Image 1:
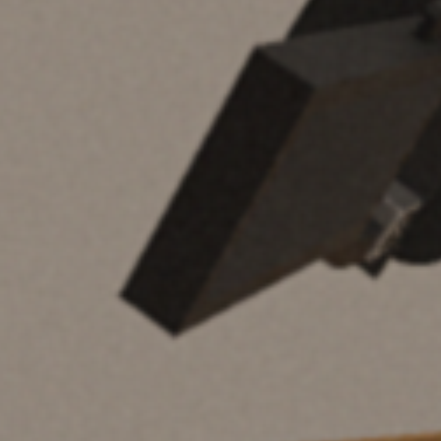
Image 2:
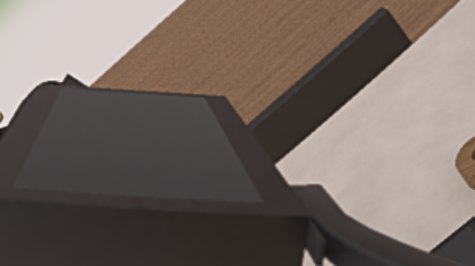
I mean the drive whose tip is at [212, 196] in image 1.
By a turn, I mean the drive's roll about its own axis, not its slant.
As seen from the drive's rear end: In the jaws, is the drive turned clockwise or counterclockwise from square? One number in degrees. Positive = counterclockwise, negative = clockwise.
-3.1
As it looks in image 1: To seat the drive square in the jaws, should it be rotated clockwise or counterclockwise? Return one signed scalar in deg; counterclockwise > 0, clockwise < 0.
-3.1
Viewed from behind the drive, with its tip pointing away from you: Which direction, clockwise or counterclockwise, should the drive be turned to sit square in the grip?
counterclockwise
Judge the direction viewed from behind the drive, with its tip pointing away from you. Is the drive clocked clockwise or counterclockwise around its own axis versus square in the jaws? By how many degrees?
3.1 degrees clockwise
